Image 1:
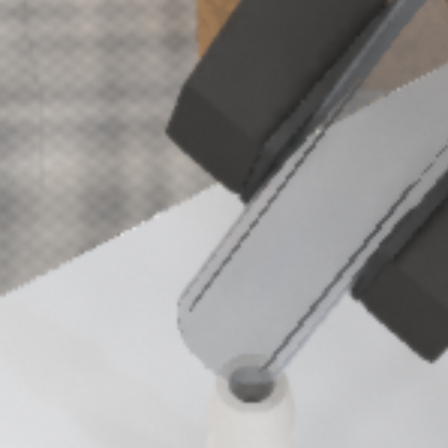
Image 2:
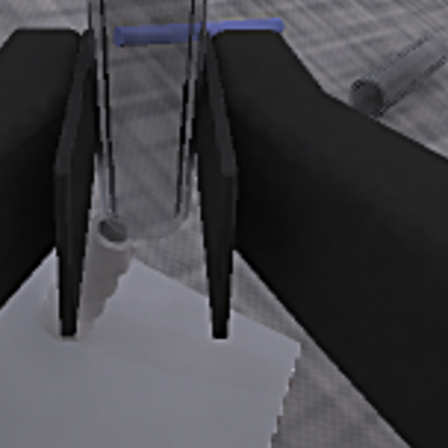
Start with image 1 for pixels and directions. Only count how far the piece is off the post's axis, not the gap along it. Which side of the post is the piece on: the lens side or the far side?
the far side
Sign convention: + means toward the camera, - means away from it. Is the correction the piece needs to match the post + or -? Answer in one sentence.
The correction is +.
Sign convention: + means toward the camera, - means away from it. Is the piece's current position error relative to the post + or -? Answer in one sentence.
The error is -.
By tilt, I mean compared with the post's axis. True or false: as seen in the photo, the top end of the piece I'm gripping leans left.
False
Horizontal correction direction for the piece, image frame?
right
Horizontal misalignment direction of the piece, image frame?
left
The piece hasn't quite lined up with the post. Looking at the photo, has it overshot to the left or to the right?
It has overshot to the left.
